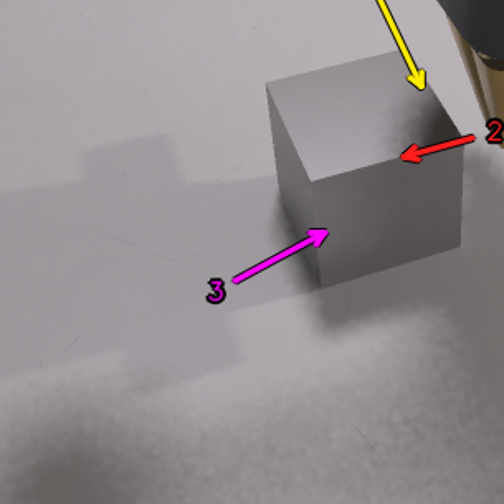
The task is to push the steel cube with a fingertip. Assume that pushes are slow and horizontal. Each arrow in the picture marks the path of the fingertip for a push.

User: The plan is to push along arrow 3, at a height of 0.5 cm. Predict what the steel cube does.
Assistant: It slides along with almost no turn.
